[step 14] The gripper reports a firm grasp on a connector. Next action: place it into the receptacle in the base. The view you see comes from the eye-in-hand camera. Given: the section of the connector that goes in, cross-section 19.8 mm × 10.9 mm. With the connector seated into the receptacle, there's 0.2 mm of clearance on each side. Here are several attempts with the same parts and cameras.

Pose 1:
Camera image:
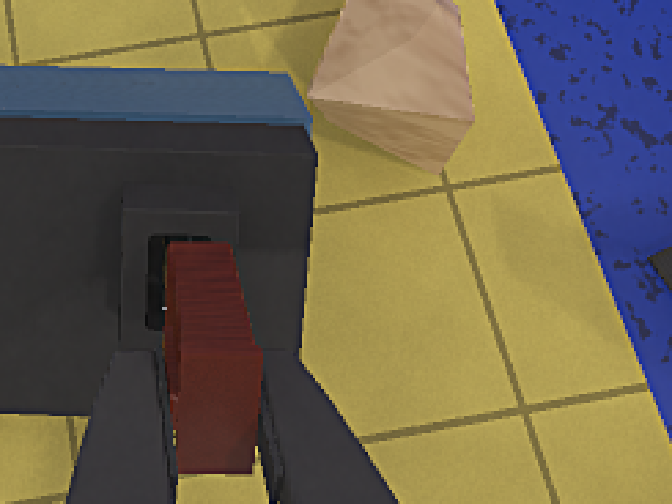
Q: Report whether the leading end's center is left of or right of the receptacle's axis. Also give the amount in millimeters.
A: Right, 3.2 mm

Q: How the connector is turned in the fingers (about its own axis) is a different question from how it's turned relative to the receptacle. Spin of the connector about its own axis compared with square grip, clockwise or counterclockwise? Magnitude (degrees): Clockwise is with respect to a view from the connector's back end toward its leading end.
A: 0 degrees

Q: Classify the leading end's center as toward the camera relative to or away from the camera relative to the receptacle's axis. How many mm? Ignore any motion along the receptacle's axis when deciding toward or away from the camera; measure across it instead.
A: Toward, 3.0 mm

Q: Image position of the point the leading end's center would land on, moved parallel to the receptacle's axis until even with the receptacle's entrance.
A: [194, 267]

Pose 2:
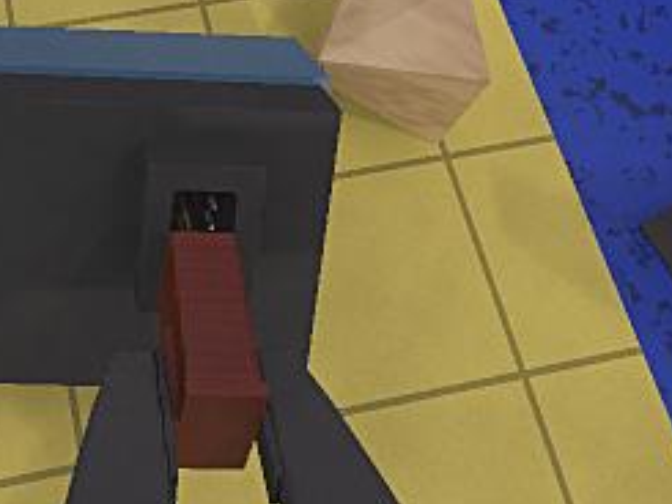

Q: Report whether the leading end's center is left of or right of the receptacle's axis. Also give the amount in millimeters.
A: Left, 2.1 mm

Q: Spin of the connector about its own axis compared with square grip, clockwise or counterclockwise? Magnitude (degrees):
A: Clockwise, 2 degrees

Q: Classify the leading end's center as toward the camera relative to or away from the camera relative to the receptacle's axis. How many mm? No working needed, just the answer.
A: Away, 0.6 mm

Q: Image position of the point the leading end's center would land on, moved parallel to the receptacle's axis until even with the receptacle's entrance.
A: [190, 248]

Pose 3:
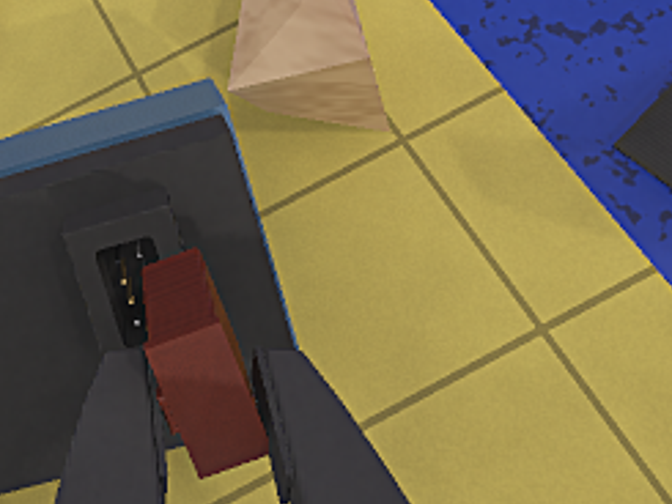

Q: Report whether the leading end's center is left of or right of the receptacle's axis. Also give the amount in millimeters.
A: Right, 8.8 mm

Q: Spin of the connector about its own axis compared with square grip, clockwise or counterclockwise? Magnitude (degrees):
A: Counterclockwise, 23 degrees

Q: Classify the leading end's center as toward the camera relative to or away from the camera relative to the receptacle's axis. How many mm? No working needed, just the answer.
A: Toward, 1.3 mm

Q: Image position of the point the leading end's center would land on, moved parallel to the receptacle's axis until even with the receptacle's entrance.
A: [184, 280]
